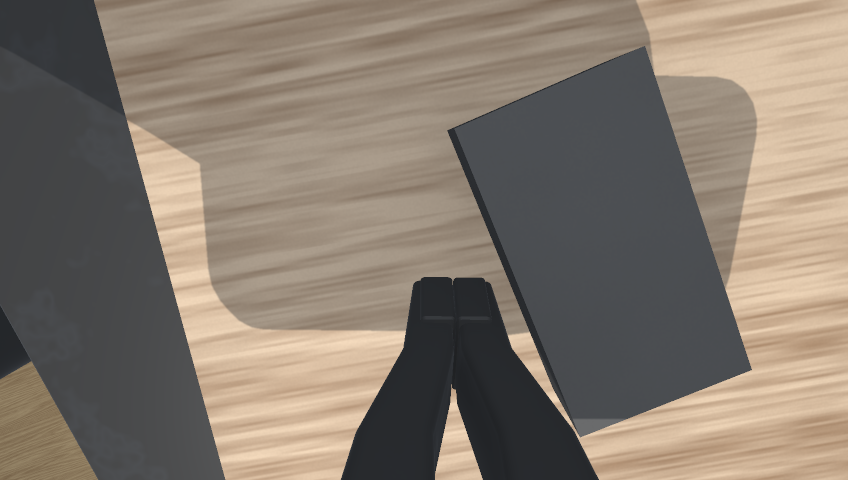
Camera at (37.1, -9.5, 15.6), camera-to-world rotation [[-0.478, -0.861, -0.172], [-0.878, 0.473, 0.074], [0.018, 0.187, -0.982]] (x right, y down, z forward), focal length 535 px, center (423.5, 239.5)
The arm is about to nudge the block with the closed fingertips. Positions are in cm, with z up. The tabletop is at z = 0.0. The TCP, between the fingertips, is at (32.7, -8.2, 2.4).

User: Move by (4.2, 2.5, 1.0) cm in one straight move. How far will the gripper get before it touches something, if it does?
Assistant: All the way
